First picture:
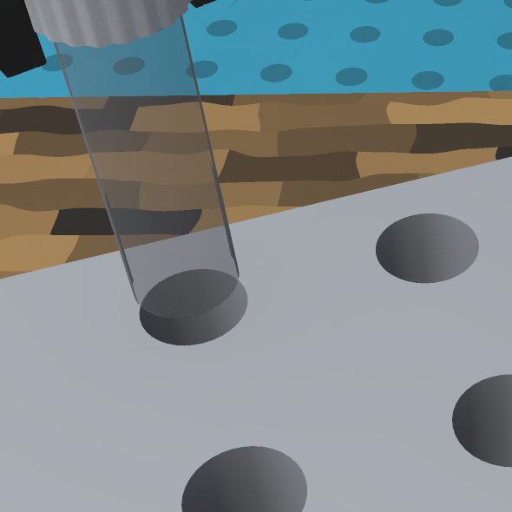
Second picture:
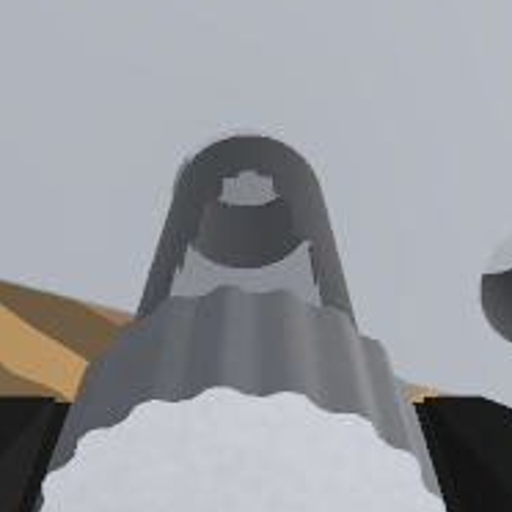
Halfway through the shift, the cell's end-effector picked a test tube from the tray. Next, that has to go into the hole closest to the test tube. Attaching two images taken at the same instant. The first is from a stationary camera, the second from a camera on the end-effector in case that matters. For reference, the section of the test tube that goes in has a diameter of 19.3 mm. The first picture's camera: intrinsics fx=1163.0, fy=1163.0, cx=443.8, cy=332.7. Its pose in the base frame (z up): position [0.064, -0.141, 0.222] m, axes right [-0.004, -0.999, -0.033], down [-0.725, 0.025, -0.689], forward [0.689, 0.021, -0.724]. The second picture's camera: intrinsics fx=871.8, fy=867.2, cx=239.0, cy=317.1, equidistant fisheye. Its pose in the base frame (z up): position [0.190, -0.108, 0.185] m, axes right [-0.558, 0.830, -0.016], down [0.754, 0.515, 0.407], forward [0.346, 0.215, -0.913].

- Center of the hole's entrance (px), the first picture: (193, 306)
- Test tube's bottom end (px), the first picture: (187, 283)
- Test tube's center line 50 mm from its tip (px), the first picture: (123, 45)
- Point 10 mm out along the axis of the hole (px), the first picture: (183, 267)
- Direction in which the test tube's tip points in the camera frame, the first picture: [0.03, 0.69, 0.72]
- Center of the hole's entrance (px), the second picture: (244, 200)
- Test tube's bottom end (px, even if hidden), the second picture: (248, 205)
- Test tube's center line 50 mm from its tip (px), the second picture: (243, 394)
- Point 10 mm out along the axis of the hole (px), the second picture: (243, 222)
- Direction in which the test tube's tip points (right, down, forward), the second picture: [0.02, -0.41, 0.91]
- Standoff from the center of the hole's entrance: 7.2 mm
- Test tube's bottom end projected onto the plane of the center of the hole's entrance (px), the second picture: (248, 190)
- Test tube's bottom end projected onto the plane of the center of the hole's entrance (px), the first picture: (194, 311)

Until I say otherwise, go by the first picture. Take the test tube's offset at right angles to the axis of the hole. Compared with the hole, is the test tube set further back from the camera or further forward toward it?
Further forward

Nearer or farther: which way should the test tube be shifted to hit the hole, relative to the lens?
Farther

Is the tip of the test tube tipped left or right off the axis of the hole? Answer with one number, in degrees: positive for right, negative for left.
0
